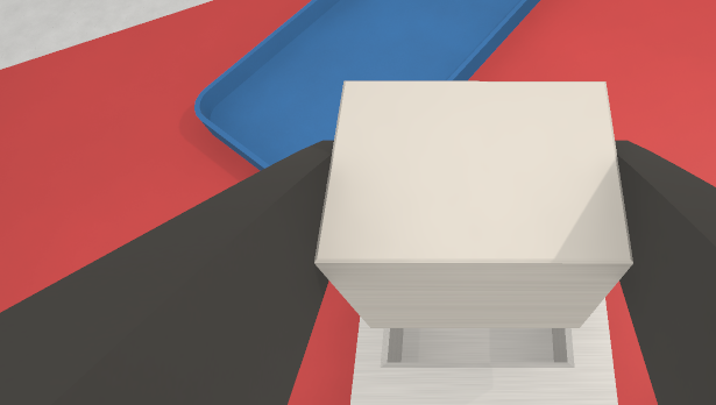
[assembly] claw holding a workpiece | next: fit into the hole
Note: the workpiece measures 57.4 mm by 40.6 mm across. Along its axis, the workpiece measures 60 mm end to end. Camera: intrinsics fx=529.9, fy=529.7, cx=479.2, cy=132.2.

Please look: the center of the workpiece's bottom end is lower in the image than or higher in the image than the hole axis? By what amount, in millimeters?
Higher, 4 mm
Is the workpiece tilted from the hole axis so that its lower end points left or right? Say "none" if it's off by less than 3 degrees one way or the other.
none
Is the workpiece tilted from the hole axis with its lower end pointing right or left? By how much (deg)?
0 degrees
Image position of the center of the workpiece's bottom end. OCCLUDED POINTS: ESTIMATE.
(475, 256)
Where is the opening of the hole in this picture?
(477, 296)
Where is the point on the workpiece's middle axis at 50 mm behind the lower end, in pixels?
(474, 183)
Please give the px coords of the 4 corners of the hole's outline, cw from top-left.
(396, 237), (558, 237), (568, 361), (386, 361)
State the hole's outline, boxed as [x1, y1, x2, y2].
[386, 237, 568, 361]
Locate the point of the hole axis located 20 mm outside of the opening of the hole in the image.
(477, 279)
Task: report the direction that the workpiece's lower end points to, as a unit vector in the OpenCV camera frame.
[0.00, 0.51, 0.86]
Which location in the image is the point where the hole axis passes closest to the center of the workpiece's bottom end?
(477, 270)
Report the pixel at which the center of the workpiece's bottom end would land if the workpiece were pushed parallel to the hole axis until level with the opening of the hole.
(475, 283)
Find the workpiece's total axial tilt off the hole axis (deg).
0 degrees
